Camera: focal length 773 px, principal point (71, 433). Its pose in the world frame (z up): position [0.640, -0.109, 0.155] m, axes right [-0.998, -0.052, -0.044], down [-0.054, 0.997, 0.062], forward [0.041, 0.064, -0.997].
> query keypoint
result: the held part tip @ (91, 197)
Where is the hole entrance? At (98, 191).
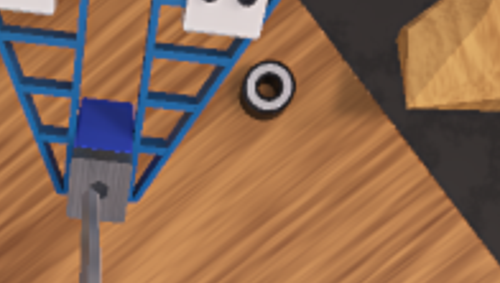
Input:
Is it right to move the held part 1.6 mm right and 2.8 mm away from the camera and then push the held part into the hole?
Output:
Not yet. Swing the held part's rear end 2° left, pivoting on its leading end. Roll it 13° clockwise, as seen from its rear end. Then make that move, and slide it straight in.
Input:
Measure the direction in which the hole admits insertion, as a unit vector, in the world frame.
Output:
[0.00, -0.63, -0.78]
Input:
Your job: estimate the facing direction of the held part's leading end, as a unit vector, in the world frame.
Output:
[0.04, -0.64, -0.77]
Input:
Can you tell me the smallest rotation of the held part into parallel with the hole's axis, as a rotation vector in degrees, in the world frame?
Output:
[0, 2, -2]
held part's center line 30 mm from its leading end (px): (90, 268)
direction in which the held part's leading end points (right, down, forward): [0.02, -0.68, 0.73]
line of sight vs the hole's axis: 25°
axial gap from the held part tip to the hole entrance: 9.3 mm
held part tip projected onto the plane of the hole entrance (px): (92, 179)
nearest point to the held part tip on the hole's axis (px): (96, 209)
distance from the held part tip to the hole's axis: 3.3 mm
